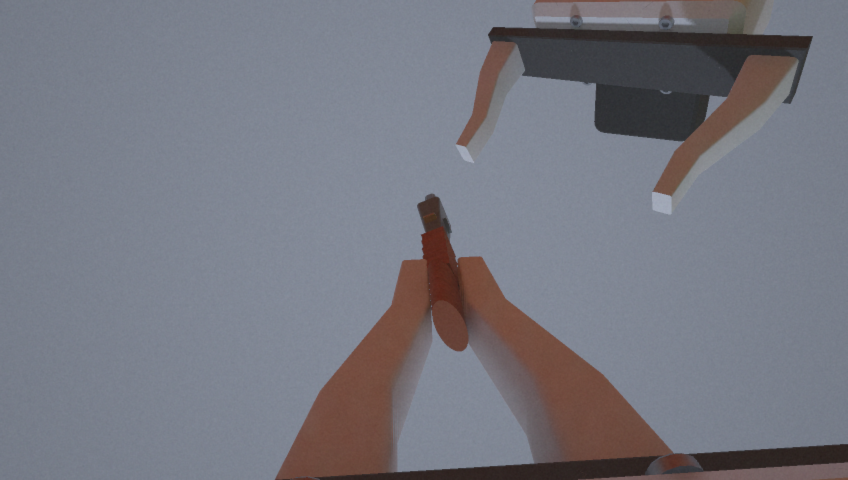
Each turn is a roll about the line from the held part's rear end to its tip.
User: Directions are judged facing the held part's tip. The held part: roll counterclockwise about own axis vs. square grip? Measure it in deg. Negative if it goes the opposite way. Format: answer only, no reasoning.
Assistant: -19.8
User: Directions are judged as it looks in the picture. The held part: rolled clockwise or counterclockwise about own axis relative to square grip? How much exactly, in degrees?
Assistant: Counterclockwise, 19.8°
